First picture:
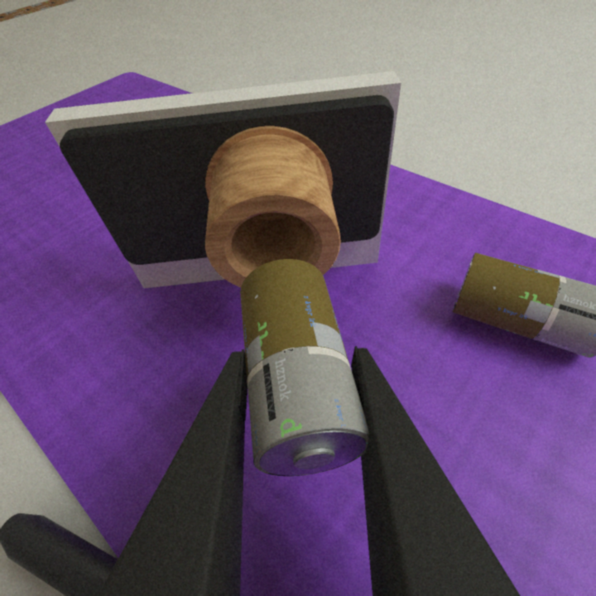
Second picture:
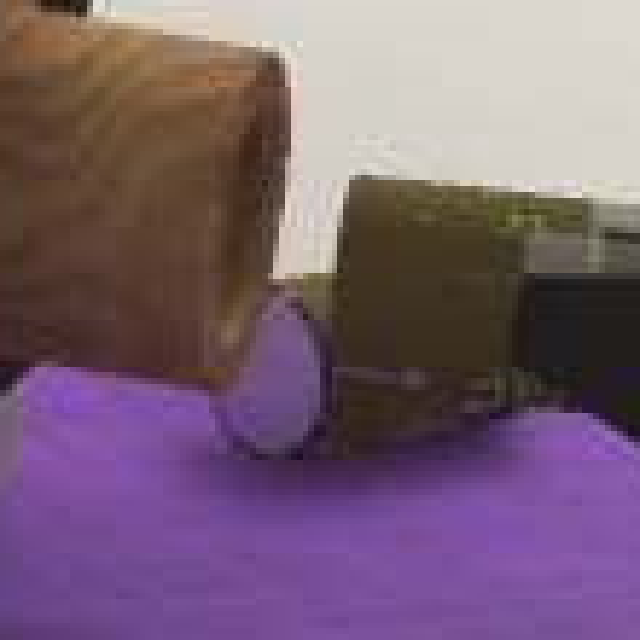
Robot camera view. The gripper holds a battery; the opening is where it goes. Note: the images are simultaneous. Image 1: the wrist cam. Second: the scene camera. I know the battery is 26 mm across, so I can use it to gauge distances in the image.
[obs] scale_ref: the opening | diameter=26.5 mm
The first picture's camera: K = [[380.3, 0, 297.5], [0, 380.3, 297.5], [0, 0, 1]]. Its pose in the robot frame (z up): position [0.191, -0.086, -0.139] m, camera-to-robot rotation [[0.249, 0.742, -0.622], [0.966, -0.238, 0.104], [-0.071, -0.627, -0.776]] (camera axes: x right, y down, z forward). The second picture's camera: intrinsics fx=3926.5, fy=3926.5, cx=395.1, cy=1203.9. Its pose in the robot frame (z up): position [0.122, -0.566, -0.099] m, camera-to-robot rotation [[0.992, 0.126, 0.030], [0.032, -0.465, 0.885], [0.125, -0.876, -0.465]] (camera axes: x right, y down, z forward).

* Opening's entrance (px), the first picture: (274, 250)
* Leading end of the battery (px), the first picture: (283, 290)
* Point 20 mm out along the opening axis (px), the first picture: (277, 299)
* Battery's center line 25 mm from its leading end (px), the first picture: (295, 359)
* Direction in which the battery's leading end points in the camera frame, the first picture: [-0.16, -0.73, 0.67]
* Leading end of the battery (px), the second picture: (343, 280)
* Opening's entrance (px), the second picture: (249, 225)
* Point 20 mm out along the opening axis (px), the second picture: (405, 252)
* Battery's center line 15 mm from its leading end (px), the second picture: (462, 293)
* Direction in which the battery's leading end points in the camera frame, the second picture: [-0.99, -0.12, 0.07]
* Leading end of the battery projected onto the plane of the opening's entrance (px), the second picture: (247, 263)
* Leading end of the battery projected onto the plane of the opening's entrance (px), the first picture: (280, 261)
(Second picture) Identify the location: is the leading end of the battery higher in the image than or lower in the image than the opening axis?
Lower
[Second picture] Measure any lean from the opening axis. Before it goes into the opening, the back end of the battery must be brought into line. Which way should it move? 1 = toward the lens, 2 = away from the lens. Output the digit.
1
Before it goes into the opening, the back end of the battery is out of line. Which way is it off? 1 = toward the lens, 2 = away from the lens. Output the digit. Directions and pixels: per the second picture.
2
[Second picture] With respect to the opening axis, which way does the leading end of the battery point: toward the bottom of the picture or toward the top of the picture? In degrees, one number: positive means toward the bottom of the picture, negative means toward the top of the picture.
4
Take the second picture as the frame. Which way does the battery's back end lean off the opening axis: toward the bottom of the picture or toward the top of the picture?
Up
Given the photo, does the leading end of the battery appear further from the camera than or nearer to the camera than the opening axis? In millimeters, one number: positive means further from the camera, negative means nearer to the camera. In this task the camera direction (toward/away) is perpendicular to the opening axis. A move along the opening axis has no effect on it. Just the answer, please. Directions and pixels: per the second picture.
2.9
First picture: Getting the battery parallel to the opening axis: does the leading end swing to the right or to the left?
Right
